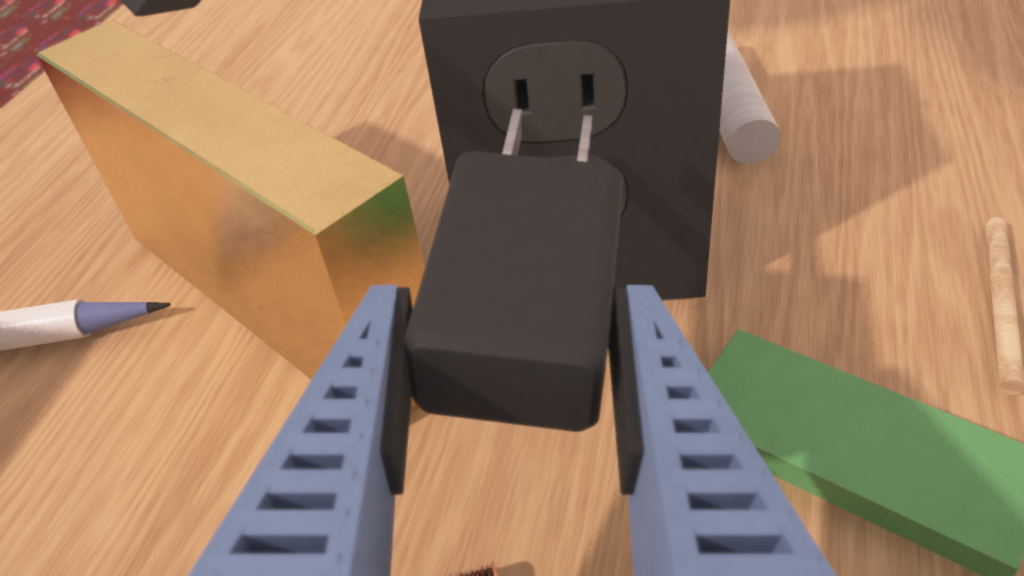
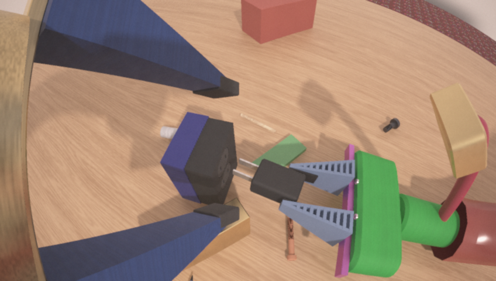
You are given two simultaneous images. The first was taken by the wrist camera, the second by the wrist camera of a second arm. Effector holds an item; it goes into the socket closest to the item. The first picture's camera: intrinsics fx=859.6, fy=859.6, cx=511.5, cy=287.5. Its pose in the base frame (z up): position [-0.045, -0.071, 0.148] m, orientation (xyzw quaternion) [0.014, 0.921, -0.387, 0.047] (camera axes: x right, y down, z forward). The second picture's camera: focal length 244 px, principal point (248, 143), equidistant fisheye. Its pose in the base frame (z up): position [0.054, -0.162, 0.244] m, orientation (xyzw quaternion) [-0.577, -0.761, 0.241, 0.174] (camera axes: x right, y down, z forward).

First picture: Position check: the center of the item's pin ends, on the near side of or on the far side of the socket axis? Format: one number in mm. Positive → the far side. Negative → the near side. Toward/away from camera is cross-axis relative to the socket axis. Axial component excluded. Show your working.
The first picture: tip at (552, 125), socket at (555, 94)
The second picture: tip at (236, 166), socket at (223, 162)
Let g be the gap along the axis, d the offset away from the first picture's camera, and s the offset to the right in the first picture
s ≈ -0.8 mm
In the first picture it looks 5.4 mm out along the axis: 0.53 g + 0.85 d = 5.4
In the second picture it looks 11.3 mm out along the axis: 0.97 g + 0.22 d + 0.12 s = 11.3
Solving: g = 12.0 mm, d = -1.1 mm
So: -1.1
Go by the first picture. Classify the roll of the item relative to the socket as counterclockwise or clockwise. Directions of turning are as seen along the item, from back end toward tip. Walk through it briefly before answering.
Across its tip, its midline runs from (513, 121) to (591, 128)
Matched to the socket, that would run from (513, 125) to (591, 125)
So it's rolled about 6° clockwise
So: Clockwise
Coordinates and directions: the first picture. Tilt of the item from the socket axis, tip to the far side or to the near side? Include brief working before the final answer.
Tip at (552, 125)
50 mm back along its center line: (511, 340)
If it were straight, that would be at (560, 327)
The difference has a component of 14.4 px to the far side
At about 4.79 px/mm, that's 14.4 / 4.79 = 3.0 mm
Its back end leans asin(3.0 / 50) = 3° that way, so its tip points to the near side
So: Near side
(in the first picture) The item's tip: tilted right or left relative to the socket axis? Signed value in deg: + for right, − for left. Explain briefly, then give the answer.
Tip at (552, 125)
50 mm back along its center line: (511, 340)
If it were straight, that would be at (560, 327)
The difference has a component of 49.4 px left
At about 7.07 px/mm, that's 49.4 / 7.07 = 7.0 mm
Its back end leans asin(7.0 / 50) = 8° that way, so its tip points right
So: 8
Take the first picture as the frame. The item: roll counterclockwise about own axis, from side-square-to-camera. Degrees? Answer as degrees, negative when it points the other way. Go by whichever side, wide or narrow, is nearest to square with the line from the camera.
7
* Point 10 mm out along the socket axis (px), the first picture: (556, 123)
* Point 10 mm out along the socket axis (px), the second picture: (234, 165)
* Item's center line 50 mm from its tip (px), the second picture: (290, 188)
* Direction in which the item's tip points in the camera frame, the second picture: [-0.91, -0.36, 0.19]
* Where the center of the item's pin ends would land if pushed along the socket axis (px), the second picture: (223, 162)
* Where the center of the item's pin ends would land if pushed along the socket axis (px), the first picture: (550, 90)
